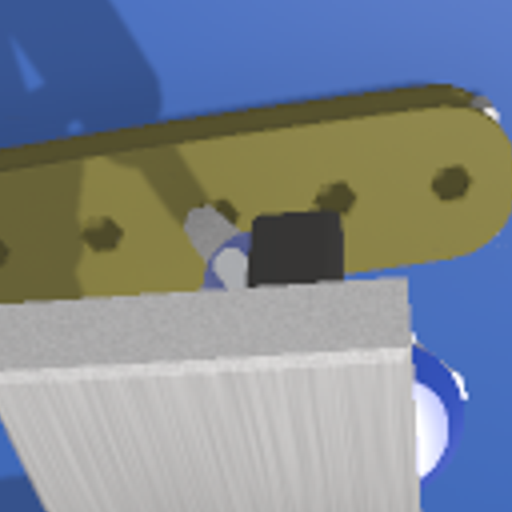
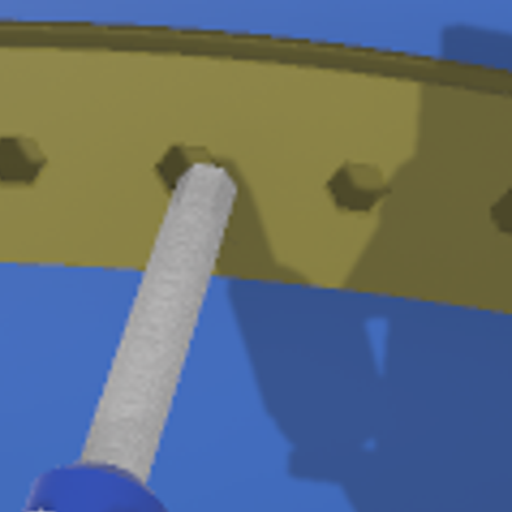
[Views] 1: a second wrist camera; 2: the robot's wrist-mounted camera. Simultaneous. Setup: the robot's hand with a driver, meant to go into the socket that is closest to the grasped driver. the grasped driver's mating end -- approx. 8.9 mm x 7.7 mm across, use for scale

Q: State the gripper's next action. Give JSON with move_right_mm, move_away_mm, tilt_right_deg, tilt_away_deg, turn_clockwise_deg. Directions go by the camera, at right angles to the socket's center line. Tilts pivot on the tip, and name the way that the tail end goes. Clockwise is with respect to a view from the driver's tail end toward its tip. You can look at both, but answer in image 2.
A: {"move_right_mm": -3.3, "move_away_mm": -0.3, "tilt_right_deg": 11, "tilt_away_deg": -17, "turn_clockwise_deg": 0}
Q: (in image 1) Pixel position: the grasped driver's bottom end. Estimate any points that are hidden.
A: [202, 224]
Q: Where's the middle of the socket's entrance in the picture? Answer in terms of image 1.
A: [217, 218]
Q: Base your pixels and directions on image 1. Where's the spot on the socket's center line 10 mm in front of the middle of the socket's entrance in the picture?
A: [218, 240]
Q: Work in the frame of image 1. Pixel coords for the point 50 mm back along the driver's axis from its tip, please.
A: [243, 270]
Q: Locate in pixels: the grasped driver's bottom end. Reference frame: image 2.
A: [208, 181]
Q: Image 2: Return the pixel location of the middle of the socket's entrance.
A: [187, 172]
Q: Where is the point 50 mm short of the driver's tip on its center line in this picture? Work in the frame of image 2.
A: [125, 434]
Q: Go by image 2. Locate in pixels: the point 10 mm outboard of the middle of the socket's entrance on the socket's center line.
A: [185, 200]
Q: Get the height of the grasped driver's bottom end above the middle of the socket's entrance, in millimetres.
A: 2.4 mm
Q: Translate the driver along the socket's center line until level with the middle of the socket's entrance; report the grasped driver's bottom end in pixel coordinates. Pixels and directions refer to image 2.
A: [208, 175]
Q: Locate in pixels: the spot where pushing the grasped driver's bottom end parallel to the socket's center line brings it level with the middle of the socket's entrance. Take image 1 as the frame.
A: [202, 219]
